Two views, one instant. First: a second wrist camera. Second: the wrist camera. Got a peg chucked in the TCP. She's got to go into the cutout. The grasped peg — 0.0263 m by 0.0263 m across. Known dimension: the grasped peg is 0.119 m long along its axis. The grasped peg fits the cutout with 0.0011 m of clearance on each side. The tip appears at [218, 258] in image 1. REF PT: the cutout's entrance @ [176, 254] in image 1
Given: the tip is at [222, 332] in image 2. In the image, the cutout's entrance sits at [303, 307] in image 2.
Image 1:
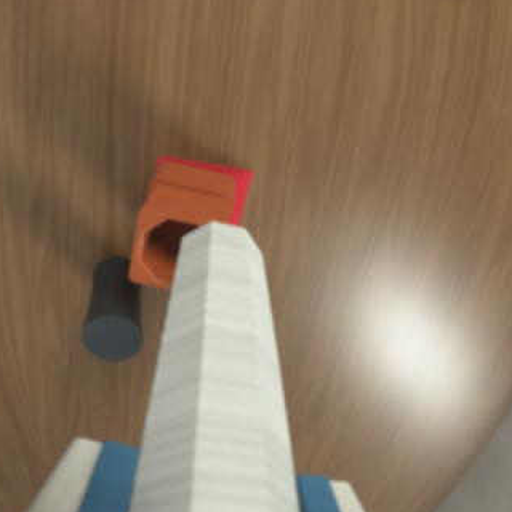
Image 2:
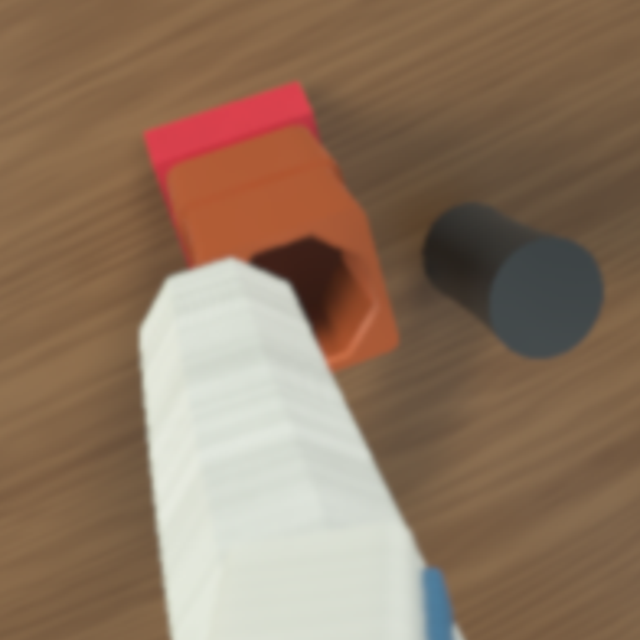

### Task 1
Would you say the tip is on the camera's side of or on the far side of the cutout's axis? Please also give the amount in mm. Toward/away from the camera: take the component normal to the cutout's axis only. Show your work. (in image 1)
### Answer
Image 1: tip at [218, 258], cutout at [176, 254]
Image 2: tip at [222, 332], cutout at [303, 307]
Let g be the gap along the axis, d the offset away from image 1's camera, and s the offset to the right in image 1
s ≈ 15.2 mm
In image 1 it looks -2.6 mm out along the axis: 0.49 g + 0.87 d - 0.08 s = -2.6
In image 2 it looks -14.3 mm across the axis (right is positive): 0.99 d + 0.11 s = -14.3
Solving: g = 25.8 mm, d = -16.1 mm
Answer: camera's side, 16.1 mm

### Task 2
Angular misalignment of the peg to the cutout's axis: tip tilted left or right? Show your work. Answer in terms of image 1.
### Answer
Tip at [218, 258]
50 mm back along its center line: [215, 358]
If it were straight, that would be at [207, 358]
The difference has a component of 7.6 px right
At about 4.28 px/mm, that's 7.6 / 4.28 = 1.8 mm
Its back end leans asin(1.8 / 50) = 2° that way, so its tip points left
Answer: left
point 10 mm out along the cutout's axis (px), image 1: [172, 267]
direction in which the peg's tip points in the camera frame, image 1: [0.03, -0.27, 0.96]
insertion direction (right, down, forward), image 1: [0.07, -0.28, 0.96]
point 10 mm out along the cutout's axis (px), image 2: [314, 329]
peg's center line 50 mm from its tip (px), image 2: [272, 508]
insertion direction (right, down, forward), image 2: [-0.28, -0.28, 0.92]
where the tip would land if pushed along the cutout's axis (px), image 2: [204, 271]
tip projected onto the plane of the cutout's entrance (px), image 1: [222, 226]

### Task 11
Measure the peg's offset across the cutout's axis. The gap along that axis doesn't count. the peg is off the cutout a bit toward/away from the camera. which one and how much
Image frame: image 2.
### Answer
toward, 15.7 mm

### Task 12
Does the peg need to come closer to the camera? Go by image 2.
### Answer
No.
